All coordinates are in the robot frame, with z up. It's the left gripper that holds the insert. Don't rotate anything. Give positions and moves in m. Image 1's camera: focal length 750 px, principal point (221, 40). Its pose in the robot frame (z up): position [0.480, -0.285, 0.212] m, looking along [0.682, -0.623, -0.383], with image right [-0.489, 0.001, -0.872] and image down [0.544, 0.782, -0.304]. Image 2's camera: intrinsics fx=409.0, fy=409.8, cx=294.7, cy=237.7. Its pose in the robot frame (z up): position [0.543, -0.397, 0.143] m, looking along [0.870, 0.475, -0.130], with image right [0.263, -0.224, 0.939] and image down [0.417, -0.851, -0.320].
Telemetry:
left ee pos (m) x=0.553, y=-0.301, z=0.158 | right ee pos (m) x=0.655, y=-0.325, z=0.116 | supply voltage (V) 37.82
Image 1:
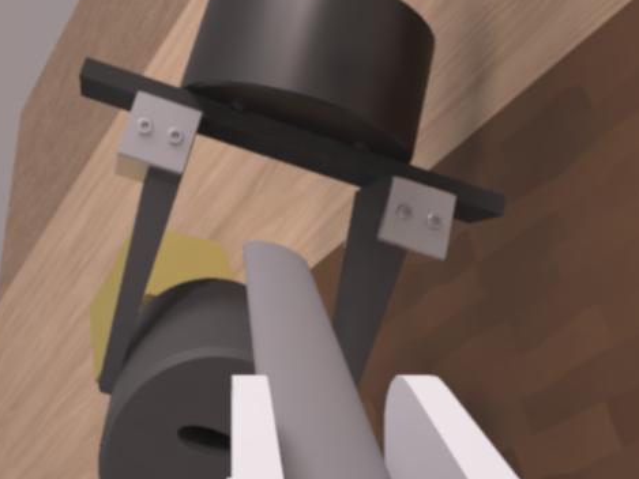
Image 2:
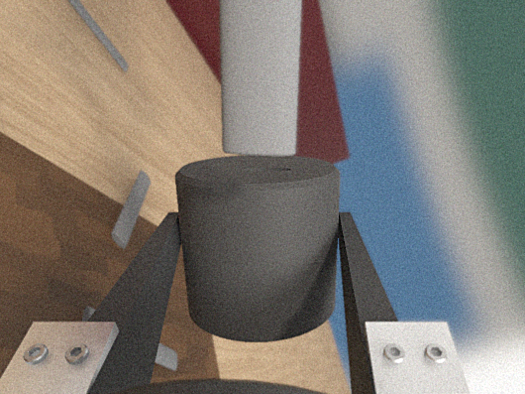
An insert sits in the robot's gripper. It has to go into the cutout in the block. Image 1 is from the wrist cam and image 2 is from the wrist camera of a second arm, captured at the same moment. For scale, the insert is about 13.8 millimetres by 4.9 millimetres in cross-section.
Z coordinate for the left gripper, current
0.158
